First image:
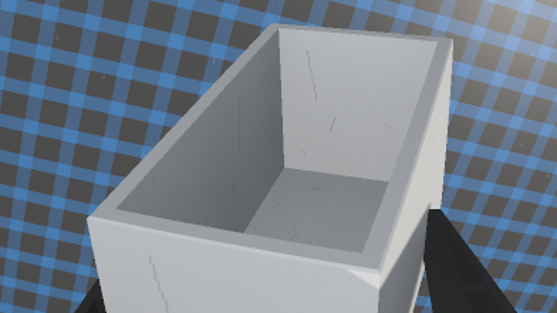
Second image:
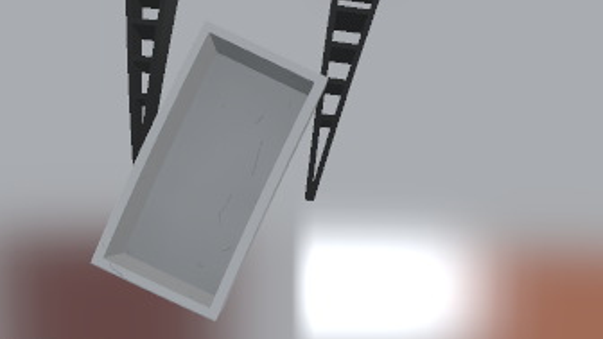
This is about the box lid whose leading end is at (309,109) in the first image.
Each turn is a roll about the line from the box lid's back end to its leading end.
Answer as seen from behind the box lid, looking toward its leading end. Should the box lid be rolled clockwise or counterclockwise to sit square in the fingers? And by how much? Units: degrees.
clockwise, 18.5 degrees
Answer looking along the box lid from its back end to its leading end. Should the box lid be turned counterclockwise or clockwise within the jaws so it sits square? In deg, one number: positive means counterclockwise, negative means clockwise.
-18.5
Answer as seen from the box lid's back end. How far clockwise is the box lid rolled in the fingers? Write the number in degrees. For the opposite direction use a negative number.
-18.5
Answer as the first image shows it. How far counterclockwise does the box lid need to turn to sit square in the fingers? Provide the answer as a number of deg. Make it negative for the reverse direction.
18.5
